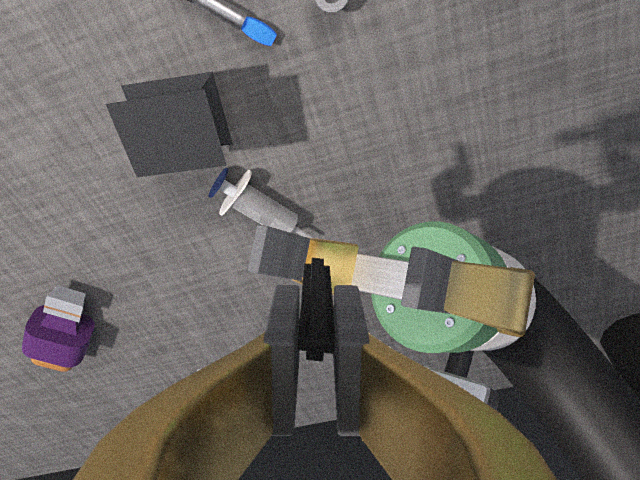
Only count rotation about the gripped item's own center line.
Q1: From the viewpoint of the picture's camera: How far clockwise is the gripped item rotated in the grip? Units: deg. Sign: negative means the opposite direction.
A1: 6
